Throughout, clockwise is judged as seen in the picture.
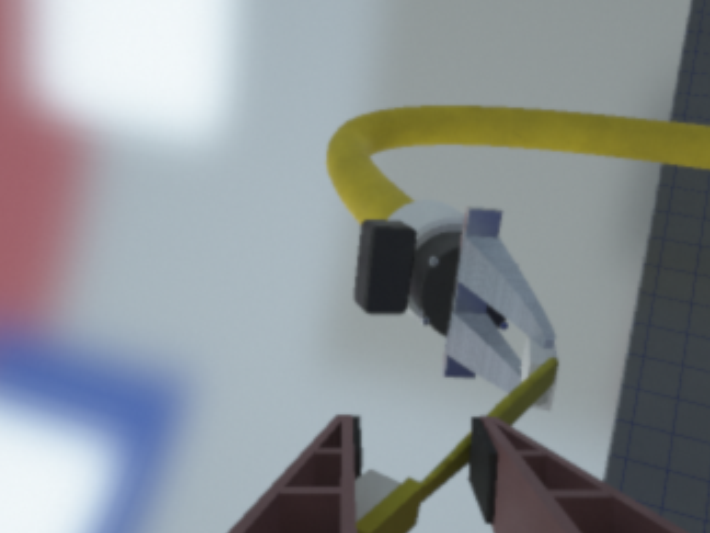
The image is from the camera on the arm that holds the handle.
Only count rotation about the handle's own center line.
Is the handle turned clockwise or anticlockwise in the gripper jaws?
clockwise
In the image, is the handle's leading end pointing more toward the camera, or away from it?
away
